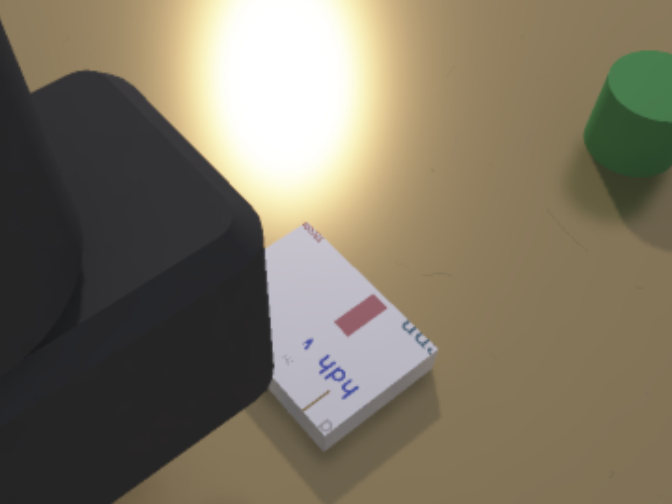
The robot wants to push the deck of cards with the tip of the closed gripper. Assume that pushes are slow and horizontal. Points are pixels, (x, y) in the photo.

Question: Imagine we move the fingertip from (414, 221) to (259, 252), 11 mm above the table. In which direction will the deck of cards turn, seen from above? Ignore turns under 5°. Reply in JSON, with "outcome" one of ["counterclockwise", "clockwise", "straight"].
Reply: {"outcome": "counterclockwise"}
